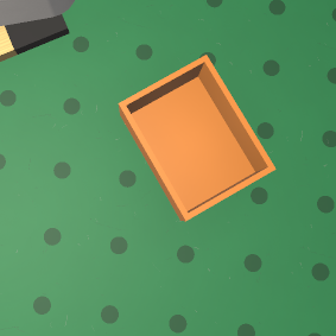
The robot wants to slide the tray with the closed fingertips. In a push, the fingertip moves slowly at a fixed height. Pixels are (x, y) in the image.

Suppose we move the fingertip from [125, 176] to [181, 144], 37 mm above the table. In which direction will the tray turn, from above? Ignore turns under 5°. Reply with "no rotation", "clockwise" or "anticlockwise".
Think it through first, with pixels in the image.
In the image, it goes mostly right.
The center of mass is at [192, 141]. Projected to the push's height, it's at [195, 137].
The push's line passes through the center of mass.
Pushing right, through the center of mass, slides it with almost no turn.
Answer: no rotation
